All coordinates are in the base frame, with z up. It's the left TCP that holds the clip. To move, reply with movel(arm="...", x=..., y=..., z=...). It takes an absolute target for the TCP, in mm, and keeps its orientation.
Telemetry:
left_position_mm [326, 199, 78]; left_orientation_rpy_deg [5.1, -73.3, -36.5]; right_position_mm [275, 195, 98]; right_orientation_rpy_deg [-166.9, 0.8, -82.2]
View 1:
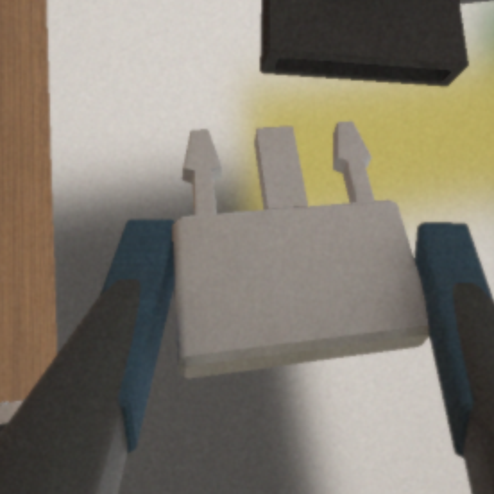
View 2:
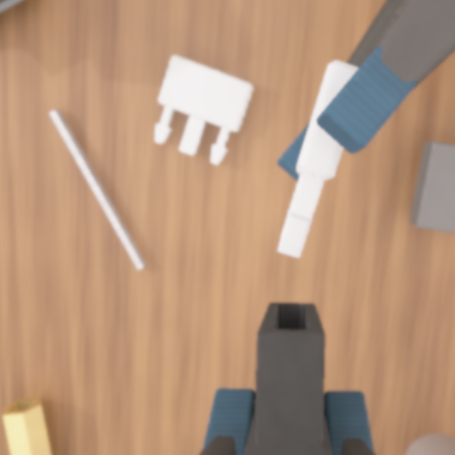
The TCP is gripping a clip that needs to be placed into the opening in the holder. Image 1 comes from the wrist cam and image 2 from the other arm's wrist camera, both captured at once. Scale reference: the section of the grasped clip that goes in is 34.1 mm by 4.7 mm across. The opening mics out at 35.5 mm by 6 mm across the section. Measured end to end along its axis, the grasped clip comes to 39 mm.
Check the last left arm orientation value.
[5.1, -73.3, -36.5]

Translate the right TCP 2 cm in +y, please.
movel(arm="right", x=275, y=215, z=98)
